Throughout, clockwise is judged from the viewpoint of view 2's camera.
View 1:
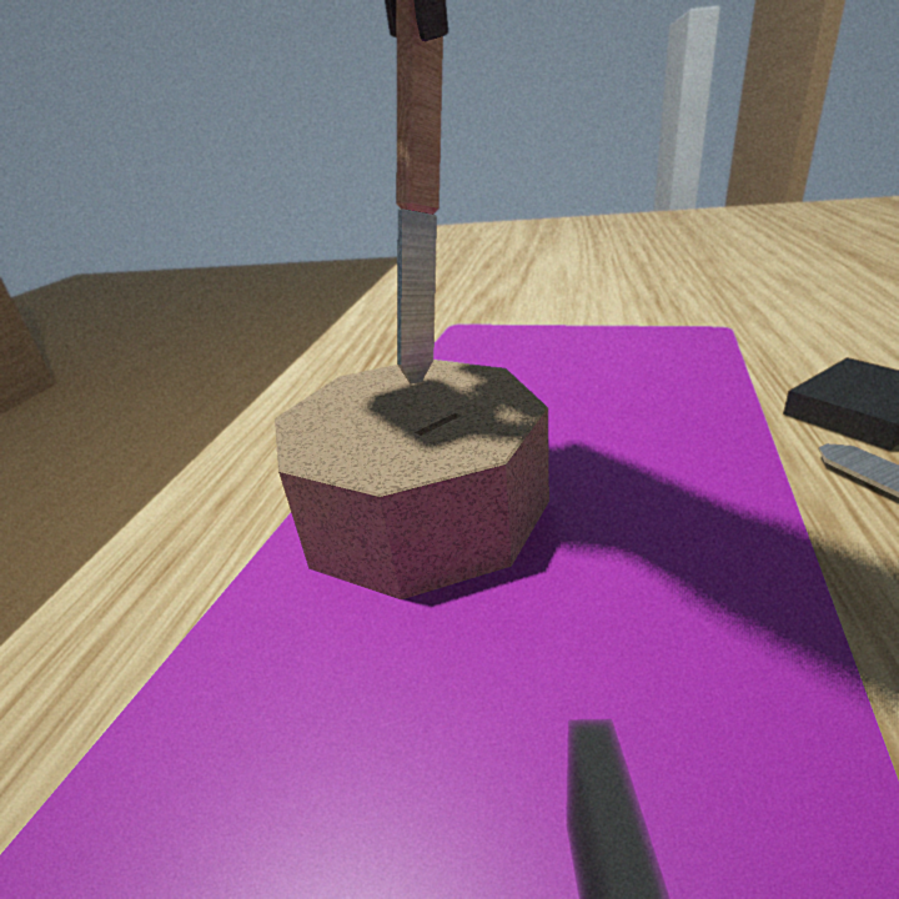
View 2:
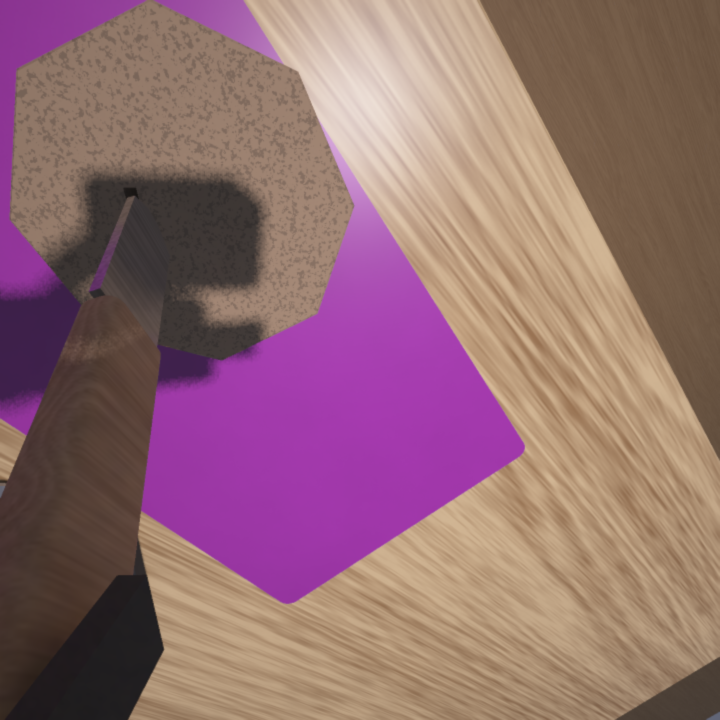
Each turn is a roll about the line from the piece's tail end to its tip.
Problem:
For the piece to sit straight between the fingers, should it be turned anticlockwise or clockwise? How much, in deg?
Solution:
9° clockwise

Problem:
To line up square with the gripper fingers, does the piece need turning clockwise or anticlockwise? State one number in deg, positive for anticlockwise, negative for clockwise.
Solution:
-9
